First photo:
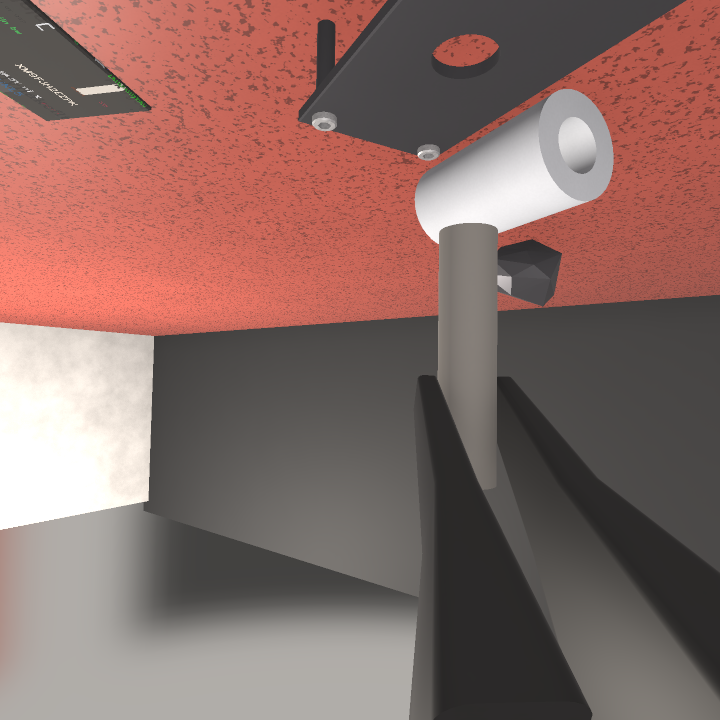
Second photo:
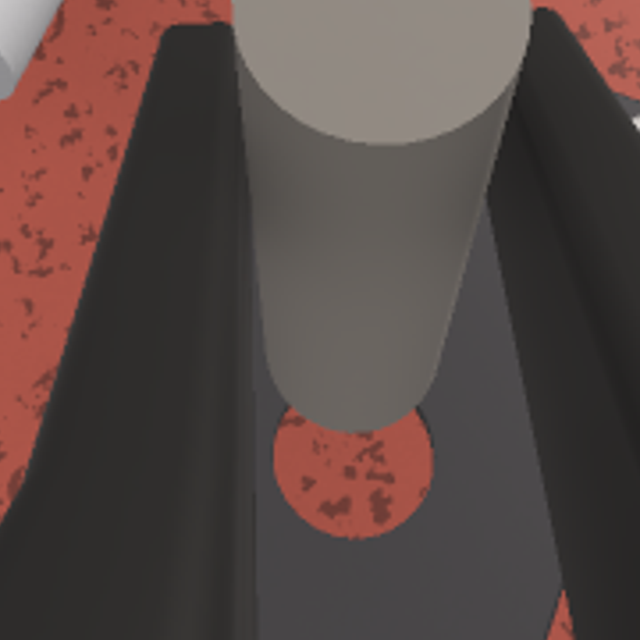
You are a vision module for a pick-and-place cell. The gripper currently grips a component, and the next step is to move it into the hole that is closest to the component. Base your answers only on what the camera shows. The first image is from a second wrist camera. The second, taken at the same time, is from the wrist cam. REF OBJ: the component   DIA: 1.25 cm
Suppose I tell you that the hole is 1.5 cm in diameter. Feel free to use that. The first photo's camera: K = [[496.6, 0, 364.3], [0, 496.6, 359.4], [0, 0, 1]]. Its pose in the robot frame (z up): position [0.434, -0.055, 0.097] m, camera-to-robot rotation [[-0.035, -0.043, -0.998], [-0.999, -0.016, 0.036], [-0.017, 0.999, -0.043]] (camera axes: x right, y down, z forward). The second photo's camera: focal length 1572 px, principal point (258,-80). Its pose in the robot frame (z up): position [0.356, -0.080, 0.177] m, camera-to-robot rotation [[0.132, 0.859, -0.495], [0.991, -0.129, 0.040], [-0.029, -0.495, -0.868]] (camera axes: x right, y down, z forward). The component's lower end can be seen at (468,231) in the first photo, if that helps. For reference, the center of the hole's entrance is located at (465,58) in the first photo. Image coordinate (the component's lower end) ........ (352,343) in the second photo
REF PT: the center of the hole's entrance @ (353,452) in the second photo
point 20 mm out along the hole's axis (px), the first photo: (464,147)
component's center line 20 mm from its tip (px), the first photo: (467,323)
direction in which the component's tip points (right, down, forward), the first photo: [0.02, -1.00, 0.04]
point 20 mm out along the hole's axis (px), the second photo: (359,402)
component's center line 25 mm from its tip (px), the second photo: (361,230)
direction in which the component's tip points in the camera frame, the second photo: [0.03, 0.49, 0.87]
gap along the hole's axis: 38.6 mm
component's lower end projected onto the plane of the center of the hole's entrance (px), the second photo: (342,452)
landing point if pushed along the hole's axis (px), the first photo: (469,58)

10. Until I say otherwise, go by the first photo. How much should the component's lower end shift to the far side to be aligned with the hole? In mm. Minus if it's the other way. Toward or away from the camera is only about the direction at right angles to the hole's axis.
-0.3

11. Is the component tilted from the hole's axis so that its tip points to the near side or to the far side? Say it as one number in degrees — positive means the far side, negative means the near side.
0

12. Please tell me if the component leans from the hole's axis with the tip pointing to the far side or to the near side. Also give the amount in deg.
0°

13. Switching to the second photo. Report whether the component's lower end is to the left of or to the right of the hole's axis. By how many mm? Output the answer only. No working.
left, 1.0 mm

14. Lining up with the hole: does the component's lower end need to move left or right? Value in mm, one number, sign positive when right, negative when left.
1.0
